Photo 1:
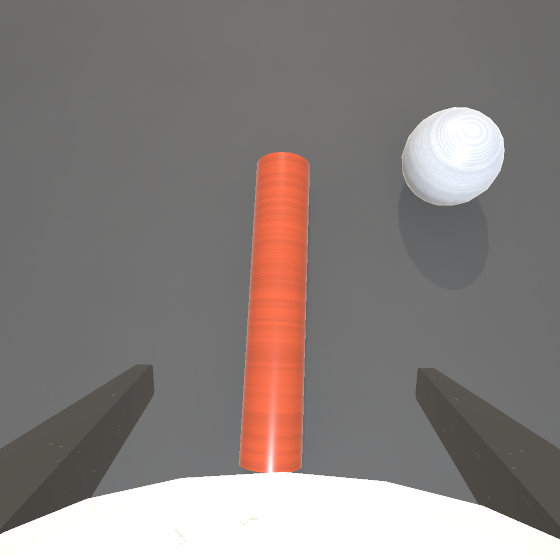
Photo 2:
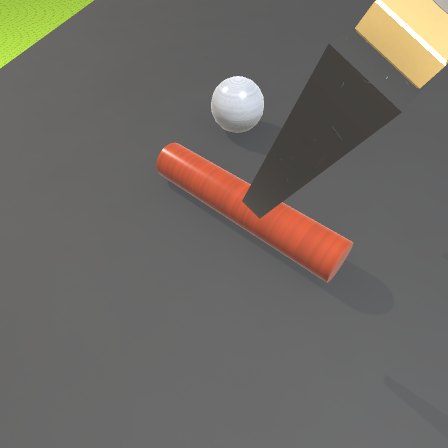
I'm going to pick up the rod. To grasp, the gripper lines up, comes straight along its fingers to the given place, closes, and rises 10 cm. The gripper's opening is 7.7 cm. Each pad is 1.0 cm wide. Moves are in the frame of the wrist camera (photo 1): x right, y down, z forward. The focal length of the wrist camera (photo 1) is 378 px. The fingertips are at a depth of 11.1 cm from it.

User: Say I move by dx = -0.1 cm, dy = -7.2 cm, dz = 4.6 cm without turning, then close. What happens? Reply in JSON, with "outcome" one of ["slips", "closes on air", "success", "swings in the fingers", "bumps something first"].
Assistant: {"outcome": "closes on air"}

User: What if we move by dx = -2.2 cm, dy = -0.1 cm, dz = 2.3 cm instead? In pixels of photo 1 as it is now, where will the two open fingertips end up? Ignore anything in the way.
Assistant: (114, 359) and (331, 362)

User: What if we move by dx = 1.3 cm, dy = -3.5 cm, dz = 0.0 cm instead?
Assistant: (197, 261) and (460, 263)
